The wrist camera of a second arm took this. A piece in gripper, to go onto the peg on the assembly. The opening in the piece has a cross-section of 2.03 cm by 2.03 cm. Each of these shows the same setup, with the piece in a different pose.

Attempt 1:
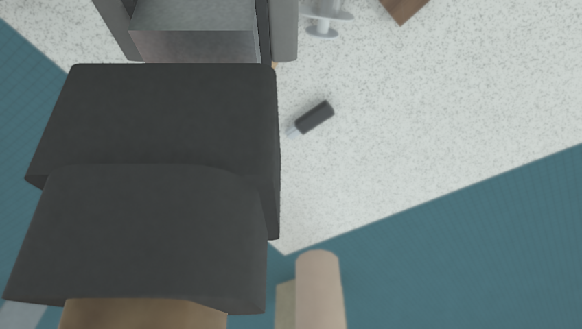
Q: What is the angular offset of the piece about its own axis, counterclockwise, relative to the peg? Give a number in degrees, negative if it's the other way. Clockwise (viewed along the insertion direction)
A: 0

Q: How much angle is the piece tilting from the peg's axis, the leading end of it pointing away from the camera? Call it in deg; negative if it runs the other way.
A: 0
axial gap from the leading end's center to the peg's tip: 0.0101 m

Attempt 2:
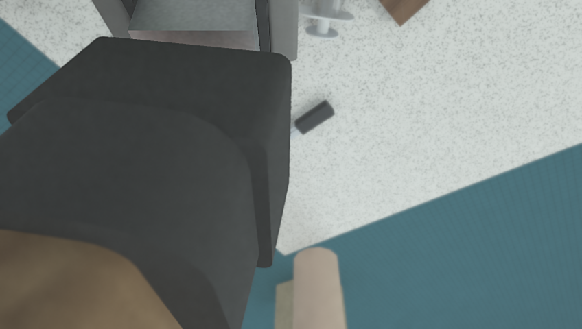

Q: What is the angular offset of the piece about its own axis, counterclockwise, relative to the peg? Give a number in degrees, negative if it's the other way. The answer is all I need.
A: 0

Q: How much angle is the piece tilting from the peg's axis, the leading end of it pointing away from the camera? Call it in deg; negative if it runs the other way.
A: +12
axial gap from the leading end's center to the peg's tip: 0.0114 m

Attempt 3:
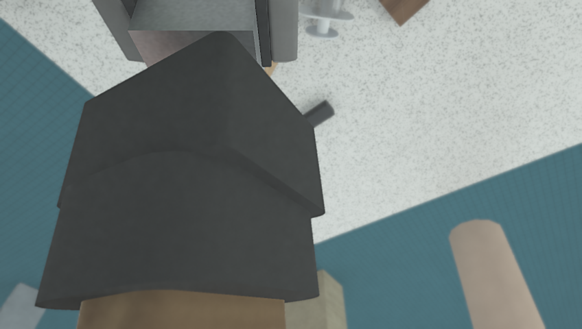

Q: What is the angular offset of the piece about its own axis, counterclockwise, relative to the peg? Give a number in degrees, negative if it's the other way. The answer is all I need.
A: +28
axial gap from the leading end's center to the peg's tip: 0.0094 m
